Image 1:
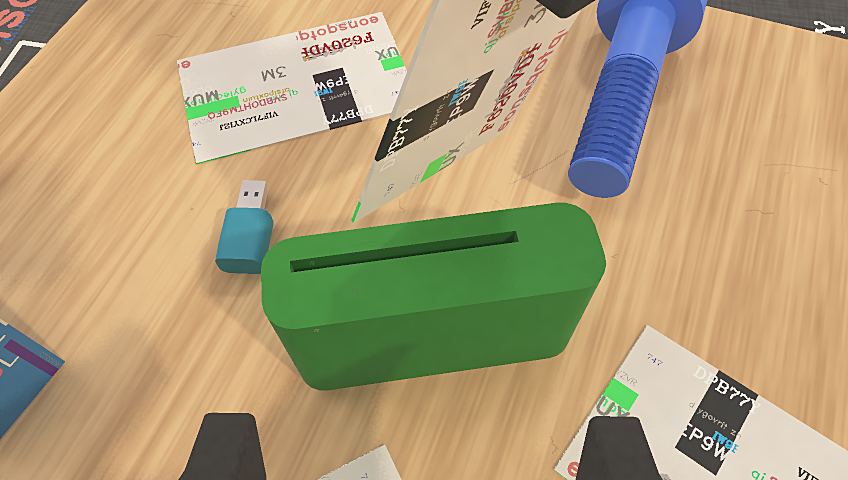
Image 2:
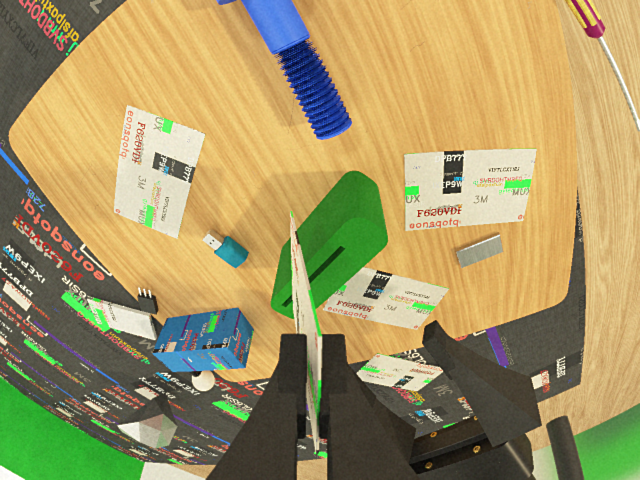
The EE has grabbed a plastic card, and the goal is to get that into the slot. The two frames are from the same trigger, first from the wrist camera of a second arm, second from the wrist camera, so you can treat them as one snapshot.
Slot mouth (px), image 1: [404, 251]
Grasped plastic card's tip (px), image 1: [434, 172]
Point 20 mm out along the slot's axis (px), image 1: [401, 207]
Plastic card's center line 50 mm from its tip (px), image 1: [517, 15]
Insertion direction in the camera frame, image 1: [0.02, 0.49, 0.87]
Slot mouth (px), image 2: [310, 279]
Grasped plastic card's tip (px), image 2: [292, 263]
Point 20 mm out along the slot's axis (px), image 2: [307, 307]
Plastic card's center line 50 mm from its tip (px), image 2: [303, 329]
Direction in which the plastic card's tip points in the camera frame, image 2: [-0.13, -0.42, 0.90]
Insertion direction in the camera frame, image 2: [0.06, -0.63, 0.78]
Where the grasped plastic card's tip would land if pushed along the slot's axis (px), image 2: [294, 253]
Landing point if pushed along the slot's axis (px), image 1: [434, 189]
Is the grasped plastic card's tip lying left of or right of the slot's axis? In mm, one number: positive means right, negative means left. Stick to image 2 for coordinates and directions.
-10.1
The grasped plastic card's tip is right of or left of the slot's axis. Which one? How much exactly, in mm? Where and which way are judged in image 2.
Left, 10.1 mm
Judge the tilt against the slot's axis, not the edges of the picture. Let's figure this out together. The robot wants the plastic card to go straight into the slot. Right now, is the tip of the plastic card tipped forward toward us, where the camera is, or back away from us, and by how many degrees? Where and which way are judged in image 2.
Back away from us, 15 degrees.
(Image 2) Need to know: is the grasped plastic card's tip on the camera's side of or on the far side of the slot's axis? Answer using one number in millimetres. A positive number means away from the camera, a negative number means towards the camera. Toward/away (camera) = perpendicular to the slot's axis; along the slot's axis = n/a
-16.8
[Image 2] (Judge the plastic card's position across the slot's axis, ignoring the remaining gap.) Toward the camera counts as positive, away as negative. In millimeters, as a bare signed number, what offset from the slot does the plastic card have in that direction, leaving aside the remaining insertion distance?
16.8
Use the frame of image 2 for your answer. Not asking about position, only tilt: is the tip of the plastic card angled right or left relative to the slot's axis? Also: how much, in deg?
Left, 10°
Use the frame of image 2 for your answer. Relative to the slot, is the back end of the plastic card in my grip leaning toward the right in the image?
Yes
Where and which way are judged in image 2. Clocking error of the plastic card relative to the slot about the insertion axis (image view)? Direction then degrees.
CCW 34 deg
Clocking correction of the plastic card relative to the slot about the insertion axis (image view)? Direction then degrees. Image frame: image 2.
CW 34 deg
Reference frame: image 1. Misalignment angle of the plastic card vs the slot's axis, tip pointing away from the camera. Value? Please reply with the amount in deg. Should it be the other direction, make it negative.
0
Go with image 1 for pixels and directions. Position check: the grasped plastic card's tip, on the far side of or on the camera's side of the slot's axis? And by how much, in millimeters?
Far side, 17.9 mm
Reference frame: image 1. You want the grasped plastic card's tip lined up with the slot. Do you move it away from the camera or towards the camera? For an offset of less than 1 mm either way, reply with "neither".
Towards
